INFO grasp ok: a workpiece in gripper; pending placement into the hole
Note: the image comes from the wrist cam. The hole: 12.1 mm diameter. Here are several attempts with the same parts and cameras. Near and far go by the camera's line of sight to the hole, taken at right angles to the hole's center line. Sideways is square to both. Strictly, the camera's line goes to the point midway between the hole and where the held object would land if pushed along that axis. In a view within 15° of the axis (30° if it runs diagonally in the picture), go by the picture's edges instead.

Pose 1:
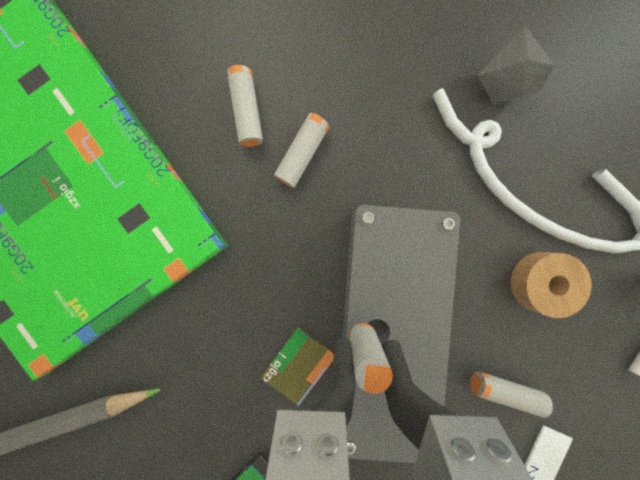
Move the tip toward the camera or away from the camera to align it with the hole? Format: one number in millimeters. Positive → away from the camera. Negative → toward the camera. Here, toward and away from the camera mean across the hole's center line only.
3.3

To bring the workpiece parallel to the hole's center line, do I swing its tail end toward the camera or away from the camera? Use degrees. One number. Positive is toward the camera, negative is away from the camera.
-1

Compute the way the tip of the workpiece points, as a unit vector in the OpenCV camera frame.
[0.05, -0.02, 1.00]

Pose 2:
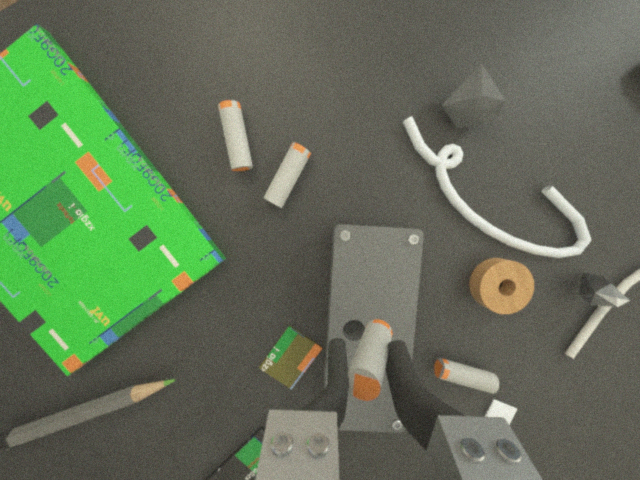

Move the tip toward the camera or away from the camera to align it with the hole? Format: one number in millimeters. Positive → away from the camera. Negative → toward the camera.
8.8

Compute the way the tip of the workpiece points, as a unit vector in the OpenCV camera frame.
[0.35, -0.19, 0.92]

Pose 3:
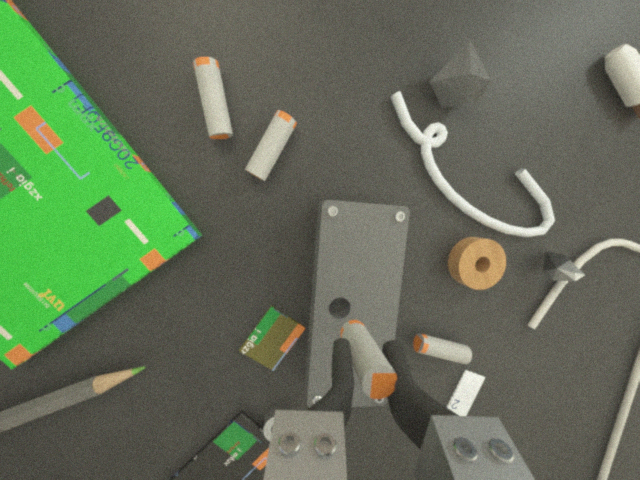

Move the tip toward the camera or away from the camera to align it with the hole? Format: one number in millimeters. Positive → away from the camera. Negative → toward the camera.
0.2

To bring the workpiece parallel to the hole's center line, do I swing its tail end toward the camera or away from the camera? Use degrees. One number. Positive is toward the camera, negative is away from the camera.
0

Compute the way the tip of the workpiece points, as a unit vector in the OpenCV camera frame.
[-0.13, -0.13, 0.98]

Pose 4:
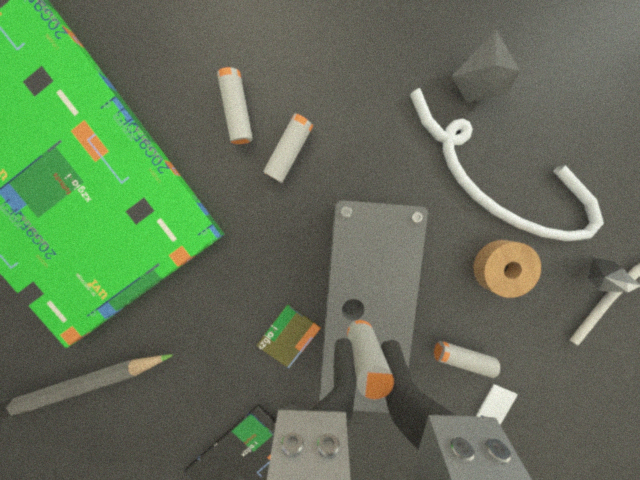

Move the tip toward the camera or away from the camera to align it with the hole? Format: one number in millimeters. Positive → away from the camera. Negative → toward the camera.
0.0

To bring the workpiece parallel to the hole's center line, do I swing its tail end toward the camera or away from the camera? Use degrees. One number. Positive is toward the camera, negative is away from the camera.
0

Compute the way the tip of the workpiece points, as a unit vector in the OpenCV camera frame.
[0.00, -0.13, 0.99]

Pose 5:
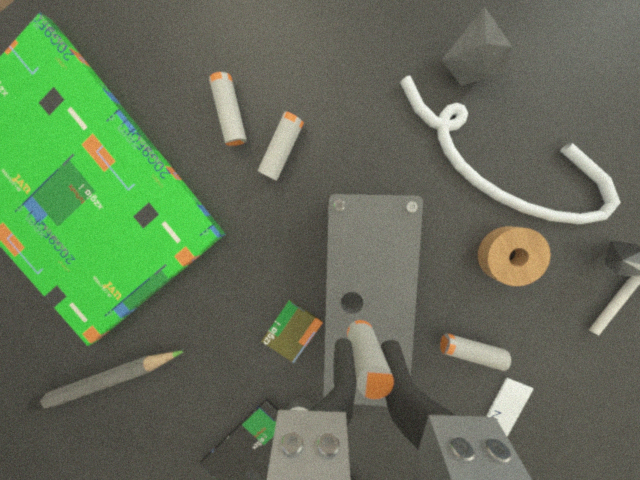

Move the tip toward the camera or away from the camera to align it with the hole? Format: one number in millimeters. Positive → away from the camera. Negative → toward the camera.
-3.9

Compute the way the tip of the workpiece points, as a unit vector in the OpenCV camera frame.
[0.00, -0.13, 0.99]

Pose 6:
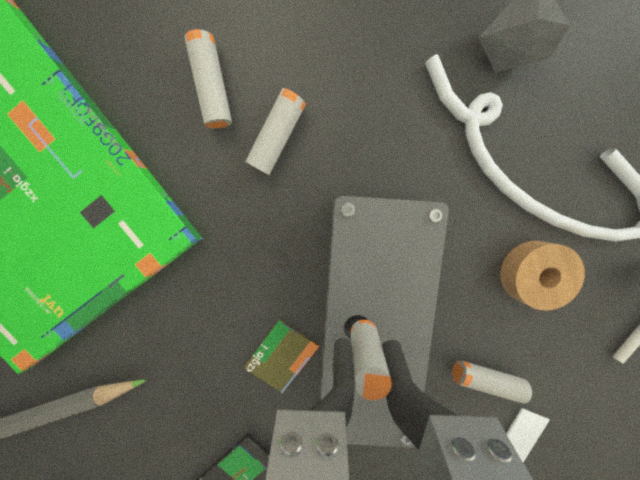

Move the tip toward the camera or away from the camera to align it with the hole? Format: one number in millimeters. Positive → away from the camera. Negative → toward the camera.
-1.5

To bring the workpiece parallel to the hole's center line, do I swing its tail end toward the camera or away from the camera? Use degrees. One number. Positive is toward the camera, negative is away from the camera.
-1

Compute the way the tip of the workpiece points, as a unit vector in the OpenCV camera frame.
[0.07, -0.15, 0.99]

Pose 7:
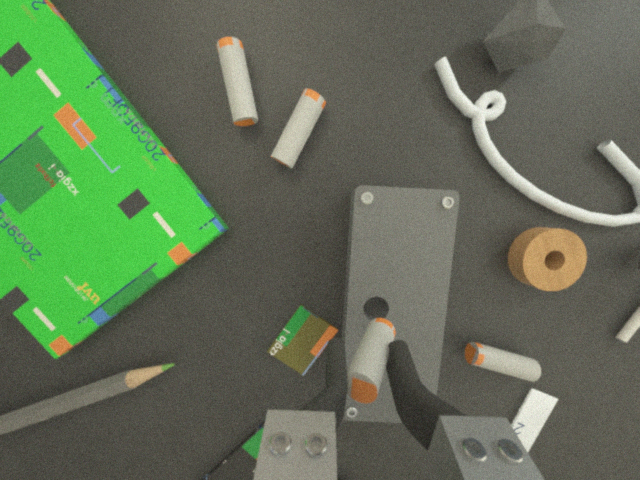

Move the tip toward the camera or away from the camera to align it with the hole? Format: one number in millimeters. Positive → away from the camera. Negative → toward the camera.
-3.9

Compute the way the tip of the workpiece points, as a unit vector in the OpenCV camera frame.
[0.40, -0.26, 0.88]

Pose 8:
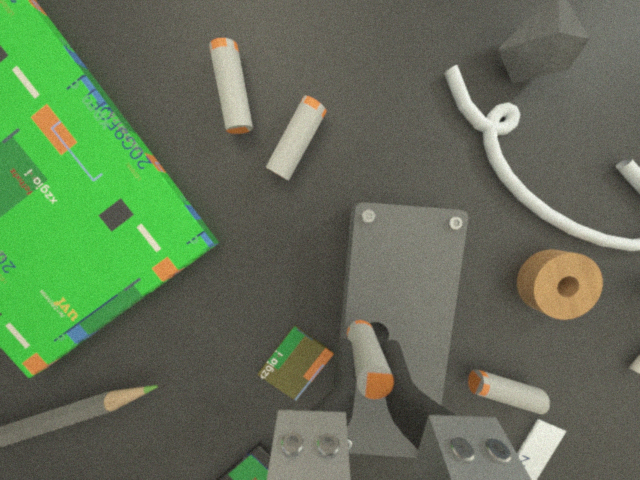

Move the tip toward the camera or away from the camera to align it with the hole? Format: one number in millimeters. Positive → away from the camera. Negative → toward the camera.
3.7

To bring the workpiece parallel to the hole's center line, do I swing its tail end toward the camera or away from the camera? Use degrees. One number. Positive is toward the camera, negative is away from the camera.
0

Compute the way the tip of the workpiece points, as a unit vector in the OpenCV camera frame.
[0.00, -0.13, 0.99]
